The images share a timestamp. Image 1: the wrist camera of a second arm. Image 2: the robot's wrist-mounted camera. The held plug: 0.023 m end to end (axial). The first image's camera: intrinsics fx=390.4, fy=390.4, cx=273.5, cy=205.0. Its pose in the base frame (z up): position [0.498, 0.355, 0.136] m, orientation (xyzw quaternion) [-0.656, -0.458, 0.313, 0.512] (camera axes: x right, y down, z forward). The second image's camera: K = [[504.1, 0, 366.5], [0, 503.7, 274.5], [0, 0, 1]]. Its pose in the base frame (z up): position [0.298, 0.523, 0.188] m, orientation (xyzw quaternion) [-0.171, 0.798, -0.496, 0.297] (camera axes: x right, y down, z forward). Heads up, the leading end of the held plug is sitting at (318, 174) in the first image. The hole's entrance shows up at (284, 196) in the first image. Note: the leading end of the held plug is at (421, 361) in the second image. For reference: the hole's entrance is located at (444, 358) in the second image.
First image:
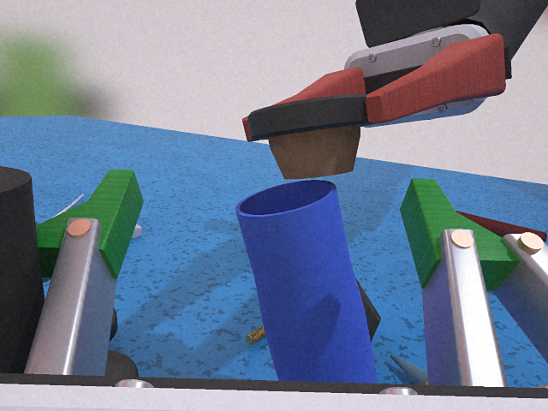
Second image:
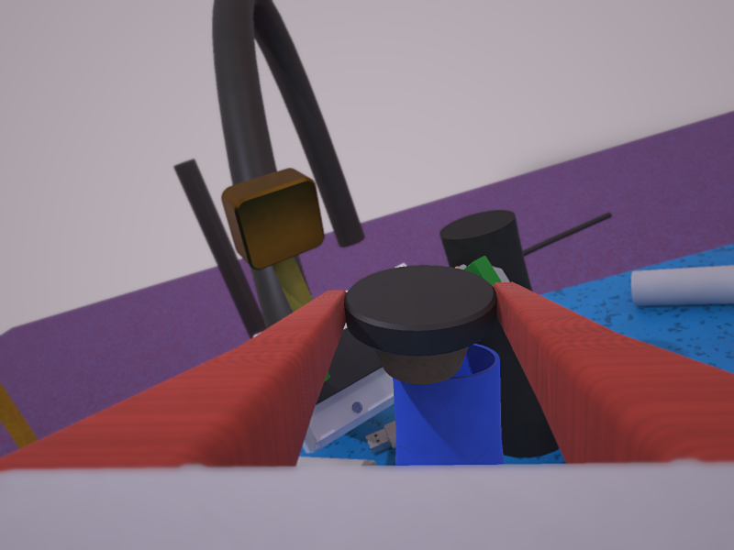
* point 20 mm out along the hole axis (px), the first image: (271, 138)
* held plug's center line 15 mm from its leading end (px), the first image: (313, 130)
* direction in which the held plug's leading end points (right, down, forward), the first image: [0.13, 0.98, 0.14]
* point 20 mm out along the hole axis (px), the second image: (442, 297)
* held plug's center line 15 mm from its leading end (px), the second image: (420, 316)
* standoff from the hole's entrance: 3.5 mm
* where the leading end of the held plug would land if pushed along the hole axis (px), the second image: (422, 372)
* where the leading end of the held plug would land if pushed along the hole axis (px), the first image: (320, 184)
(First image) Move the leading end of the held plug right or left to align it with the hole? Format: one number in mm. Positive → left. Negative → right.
12.6
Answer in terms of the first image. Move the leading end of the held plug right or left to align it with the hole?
left
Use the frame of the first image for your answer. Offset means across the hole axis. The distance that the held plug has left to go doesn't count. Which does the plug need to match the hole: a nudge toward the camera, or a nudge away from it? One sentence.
It needs a nudge toward the camera.
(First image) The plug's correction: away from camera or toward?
Toward the camera.
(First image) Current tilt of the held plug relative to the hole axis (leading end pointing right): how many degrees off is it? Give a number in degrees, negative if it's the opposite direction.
-6
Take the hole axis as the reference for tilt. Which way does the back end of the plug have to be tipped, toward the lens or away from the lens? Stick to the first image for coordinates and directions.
Toward the lens
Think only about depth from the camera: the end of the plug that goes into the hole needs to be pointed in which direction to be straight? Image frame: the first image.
Away from the camera
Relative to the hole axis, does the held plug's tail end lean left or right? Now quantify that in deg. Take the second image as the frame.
1 degree right
